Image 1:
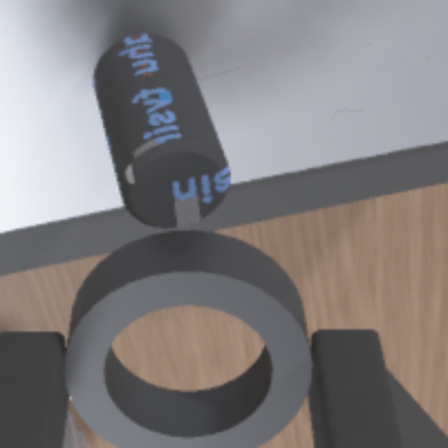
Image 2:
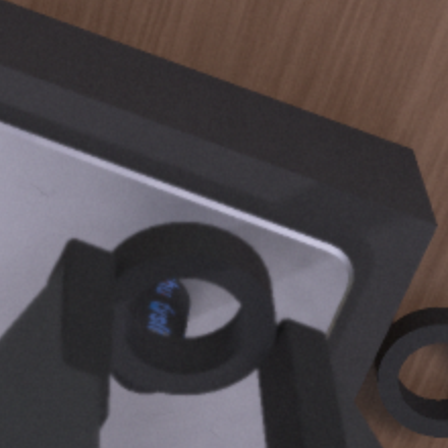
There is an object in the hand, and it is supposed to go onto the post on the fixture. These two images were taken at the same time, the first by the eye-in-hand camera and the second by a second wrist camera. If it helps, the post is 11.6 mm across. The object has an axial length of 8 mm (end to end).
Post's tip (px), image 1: (177, 190)
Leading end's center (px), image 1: (188, 328)
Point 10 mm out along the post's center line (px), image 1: (197, 254)
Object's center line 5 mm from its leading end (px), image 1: (188, 357)
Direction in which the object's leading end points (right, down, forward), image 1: [0.03, -0.56, 0.83]
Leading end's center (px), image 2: (183, 291)
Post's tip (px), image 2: (142, 364)
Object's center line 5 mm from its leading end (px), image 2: (184, 314)
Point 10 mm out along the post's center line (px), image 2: (134, 397)
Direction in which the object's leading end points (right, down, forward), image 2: [0.05, -0.50, 0.86]
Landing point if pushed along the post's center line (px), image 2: (185, 279)
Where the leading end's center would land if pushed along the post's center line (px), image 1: (180, 302)
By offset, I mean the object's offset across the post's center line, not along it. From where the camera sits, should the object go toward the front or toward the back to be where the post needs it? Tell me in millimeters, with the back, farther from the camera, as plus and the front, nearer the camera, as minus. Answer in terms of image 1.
-15.9 mm
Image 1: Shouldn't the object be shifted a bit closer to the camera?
Yes
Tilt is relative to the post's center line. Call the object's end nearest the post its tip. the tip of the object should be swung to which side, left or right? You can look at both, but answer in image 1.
left
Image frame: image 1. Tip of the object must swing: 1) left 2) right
1
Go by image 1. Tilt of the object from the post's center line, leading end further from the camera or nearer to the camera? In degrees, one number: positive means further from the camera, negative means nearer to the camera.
+12
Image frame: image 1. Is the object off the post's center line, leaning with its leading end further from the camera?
Yes
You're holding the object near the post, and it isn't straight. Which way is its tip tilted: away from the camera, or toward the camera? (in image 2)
toward
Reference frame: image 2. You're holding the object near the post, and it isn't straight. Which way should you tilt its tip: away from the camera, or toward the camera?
away
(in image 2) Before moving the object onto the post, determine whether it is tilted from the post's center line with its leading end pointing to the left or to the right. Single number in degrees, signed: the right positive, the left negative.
-8
